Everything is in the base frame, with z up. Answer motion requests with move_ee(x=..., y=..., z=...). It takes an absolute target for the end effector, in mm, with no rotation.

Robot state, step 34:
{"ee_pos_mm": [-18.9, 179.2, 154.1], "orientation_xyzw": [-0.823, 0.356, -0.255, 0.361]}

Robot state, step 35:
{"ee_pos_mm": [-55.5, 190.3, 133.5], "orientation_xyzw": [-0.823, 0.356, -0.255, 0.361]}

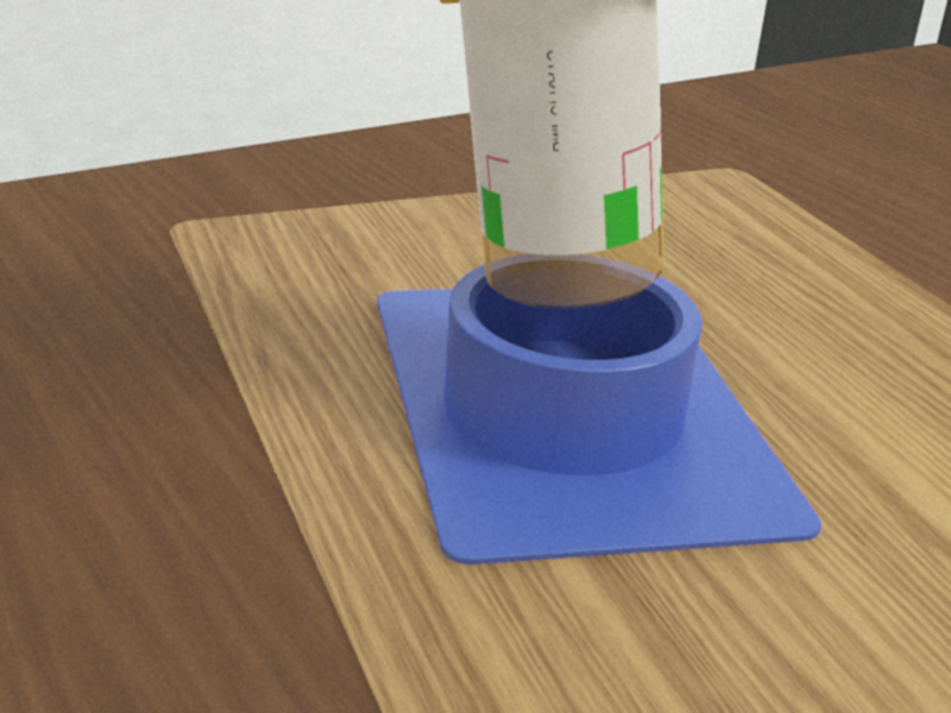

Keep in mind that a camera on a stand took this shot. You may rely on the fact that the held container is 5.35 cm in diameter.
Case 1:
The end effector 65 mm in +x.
move_ee(x=9.5, y=190.3, z=133.5)
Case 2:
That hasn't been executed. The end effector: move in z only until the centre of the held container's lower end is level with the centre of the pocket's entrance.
move_ee(x=-55.5, y=190.3, z=127.6)
